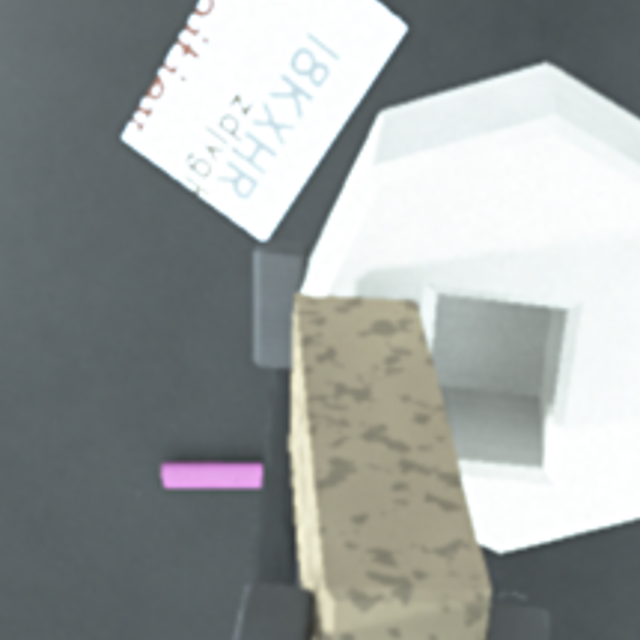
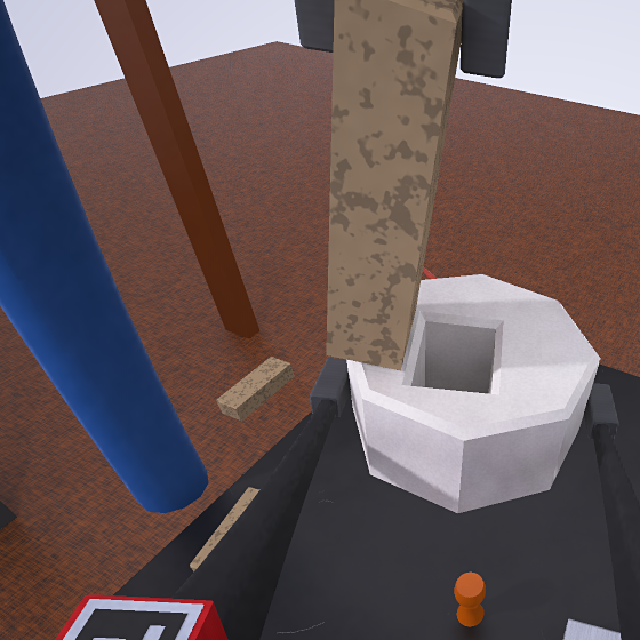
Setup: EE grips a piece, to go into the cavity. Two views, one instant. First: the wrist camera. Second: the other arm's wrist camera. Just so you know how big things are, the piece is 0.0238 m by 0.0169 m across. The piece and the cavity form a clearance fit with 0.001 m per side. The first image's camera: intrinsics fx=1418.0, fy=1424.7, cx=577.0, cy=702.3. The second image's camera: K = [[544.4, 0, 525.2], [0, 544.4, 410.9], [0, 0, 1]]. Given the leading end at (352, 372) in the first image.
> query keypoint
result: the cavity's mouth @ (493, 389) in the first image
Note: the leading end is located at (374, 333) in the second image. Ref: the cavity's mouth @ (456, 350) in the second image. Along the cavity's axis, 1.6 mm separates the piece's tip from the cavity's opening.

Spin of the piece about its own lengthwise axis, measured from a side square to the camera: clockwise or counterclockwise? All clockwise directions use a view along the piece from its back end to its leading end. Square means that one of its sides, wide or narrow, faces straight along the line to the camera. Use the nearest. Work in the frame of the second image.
clockwise
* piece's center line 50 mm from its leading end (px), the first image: (383, 569)
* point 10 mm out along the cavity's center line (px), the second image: (458, 317)
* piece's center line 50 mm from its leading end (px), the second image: (395, 125)
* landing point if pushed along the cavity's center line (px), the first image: (352, 368)
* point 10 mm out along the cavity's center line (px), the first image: (493, 420)
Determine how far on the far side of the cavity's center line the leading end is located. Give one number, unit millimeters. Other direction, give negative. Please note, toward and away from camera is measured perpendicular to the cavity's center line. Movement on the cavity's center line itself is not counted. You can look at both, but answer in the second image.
4
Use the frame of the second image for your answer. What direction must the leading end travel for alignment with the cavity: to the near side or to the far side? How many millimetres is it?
near side, 4 mm
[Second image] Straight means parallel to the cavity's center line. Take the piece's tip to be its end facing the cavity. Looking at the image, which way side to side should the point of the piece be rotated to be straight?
Right
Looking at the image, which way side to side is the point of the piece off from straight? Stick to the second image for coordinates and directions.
Left
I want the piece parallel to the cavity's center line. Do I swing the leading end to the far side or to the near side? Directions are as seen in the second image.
near side
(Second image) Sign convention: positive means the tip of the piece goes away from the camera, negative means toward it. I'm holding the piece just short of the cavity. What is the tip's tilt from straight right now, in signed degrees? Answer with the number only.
3
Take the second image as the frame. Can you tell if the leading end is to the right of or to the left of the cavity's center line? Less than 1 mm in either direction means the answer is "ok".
left
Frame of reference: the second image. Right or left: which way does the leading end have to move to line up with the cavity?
right
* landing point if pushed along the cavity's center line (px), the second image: (374, 338)
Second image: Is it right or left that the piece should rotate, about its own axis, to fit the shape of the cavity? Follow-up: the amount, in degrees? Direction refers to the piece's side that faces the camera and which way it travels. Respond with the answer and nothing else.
0°
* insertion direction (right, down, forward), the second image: [-0.13, 0.70, 0.70]
